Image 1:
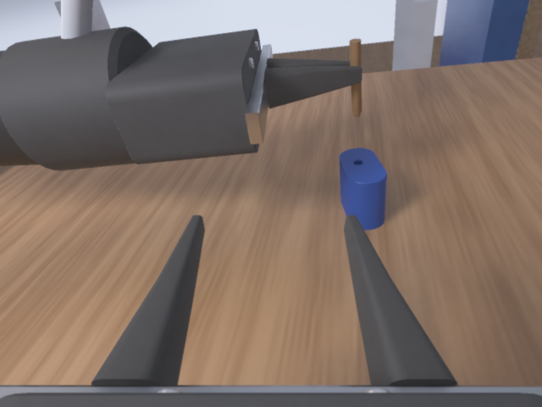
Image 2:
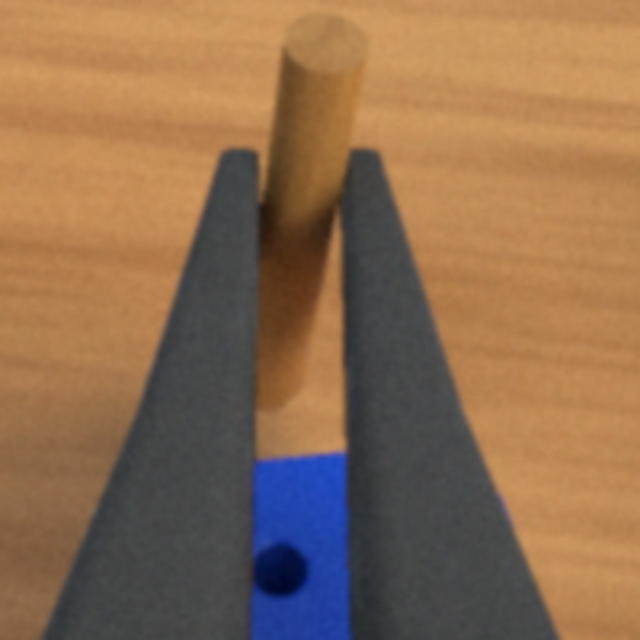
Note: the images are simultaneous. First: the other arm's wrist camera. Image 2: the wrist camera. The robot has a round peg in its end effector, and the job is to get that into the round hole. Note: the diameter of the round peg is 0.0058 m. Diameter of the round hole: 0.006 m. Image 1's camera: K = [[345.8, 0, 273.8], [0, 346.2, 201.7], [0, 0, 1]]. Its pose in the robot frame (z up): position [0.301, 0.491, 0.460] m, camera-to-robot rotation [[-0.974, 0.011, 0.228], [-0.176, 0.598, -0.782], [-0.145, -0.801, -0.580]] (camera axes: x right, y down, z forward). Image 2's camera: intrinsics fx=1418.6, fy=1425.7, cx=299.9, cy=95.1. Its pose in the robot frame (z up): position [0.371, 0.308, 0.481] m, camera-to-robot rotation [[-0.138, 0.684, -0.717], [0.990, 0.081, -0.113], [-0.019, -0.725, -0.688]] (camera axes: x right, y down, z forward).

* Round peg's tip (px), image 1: (357, 116)
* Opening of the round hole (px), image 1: (358, 162)
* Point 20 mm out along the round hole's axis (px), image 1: (358, 133)
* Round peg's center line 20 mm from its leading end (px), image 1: (356, 83)
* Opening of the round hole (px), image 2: (279, 567)
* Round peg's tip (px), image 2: (268, 396)
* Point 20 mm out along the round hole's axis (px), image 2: (273, 461)
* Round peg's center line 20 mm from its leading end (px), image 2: (291, 256)
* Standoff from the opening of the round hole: 31 mm
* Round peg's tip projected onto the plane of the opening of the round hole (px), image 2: (279, 573)
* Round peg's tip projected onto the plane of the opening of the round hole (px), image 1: (357, 162)
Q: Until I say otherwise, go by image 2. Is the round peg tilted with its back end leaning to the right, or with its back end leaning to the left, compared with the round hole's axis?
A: Right
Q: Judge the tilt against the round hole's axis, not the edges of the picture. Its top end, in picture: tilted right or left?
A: right
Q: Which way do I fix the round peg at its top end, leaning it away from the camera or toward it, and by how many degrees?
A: Away from the camera, 2°
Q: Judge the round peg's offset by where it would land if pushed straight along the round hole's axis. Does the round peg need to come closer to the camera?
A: No.
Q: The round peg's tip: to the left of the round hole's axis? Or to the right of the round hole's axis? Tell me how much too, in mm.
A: 0 mm
